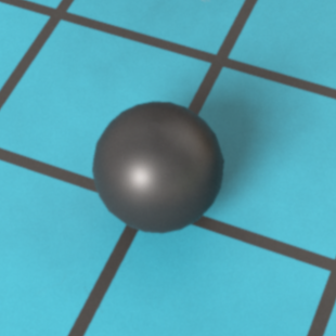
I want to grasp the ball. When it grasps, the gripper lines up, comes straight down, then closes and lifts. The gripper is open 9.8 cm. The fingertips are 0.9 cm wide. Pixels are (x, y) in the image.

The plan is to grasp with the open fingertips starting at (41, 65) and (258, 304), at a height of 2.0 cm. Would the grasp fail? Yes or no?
No
